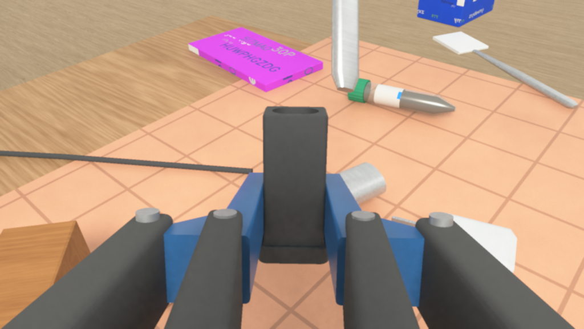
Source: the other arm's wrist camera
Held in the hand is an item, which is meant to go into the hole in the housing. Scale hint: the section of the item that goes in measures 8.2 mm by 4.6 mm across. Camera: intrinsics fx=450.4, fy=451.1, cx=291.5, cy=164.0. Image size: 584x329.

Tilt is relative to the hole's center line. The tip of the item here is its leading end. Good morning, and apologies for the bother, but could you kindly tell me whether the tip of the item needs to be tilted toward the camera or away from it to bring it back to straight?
Away

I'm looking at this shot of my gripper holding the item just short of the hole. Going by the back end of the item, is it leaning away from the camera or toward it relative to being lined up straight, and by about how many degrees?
Away from the camera, 31°

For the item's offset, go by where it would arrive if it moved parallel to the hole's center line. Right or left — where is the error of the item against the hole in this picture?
Right

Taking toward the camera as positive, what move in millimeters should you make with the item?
7 mm

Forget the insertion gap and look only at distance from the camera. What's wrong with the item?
Too far from the camera.
